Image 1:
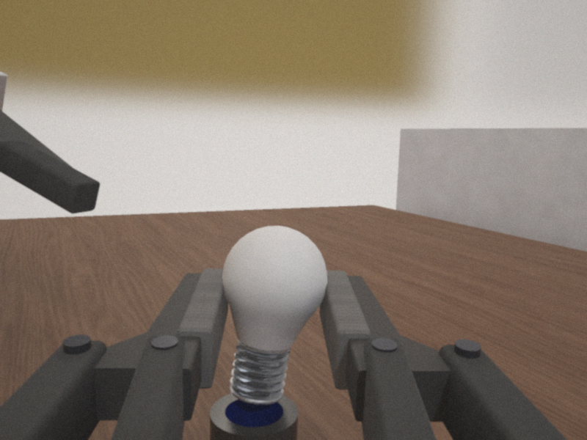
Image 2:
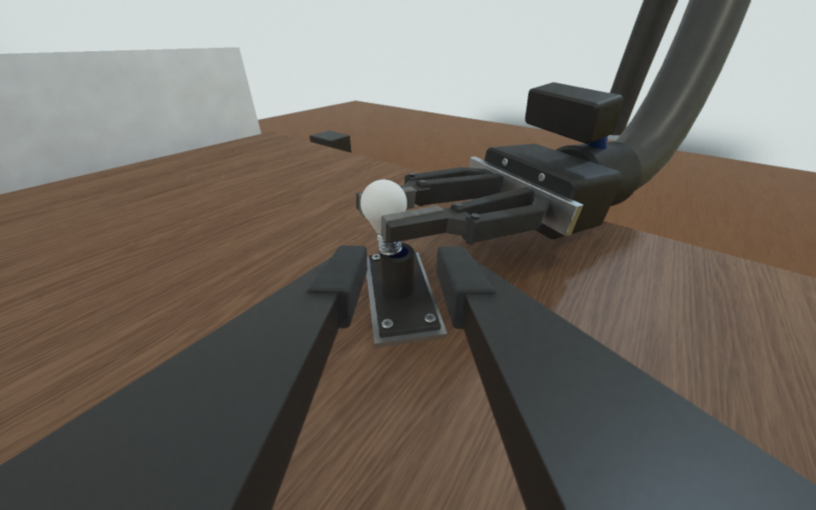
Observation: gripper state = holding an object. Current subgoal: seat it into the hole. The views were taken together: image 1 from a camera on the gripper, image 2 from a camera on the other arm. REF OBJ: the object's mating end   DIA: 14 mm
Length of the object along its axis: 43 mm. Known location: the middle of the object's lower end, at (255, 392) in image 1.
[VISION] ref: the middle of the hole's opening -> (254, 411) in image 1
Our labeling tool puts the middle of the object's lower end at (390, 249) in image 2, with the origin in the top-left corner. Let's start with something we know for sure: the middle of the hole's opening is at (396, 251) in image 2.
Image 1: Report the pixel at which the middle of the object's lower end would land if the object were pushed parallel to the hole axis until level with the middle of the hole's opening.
(255, 402)
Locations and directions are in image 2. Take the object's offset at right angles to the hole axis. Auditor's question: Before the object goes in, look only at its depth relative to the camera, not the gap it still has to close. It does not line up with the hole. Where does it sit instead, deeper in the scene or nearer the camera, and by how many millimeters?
Nearer the camera, 1.6 mm
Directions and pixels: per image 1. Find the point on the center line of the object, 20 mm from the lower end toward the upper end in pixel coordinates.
(268, 316)
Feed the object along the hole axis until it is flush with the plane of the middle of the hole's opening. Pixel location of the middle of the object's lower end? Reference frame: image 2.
(390, 253)
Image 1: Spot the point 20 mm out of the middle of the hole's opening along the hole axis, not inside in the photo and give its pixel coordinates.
(255, 333)
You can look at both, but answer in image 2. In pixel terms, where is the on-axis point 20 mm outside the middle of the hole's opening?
(396, 223)
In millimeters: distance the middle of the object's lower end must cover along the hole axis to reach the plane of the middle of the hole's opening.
2.7 mm
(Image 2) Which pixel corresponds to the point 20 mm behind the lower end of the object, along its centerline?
(386, 219)
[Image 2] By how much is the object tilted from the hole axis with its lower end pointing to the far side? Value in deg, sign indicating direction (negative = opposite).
-6
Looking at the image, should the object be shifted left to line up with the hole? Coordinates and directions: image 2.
No
